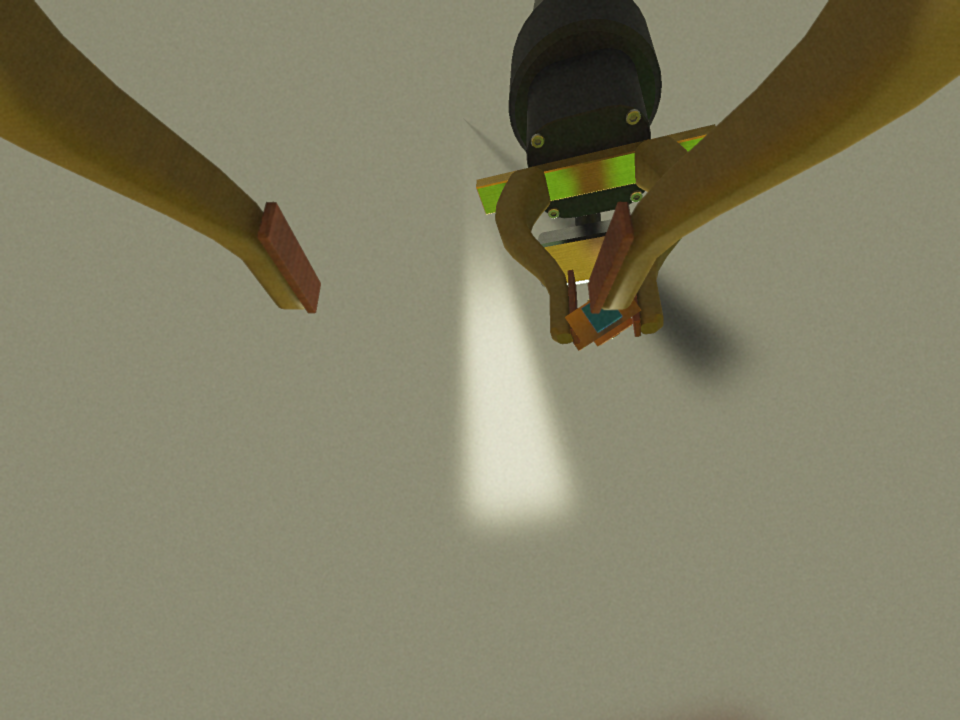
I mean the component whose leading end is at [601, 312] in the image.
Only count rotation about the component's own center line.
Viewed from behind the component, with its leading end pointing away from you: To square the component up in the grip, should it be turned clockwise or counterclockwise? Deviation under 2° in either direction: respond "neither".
Counterclockwise
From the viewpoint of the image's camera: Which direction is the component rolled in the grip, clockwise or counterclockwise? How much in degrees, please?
Counterclockwise, 27°
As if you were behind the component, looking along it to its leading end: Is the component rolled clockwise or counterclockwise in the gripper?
Clockwise
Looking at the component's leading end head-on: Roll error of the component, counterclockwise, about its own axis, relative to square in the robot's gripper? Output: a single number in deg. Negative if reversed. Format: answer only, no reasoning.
27
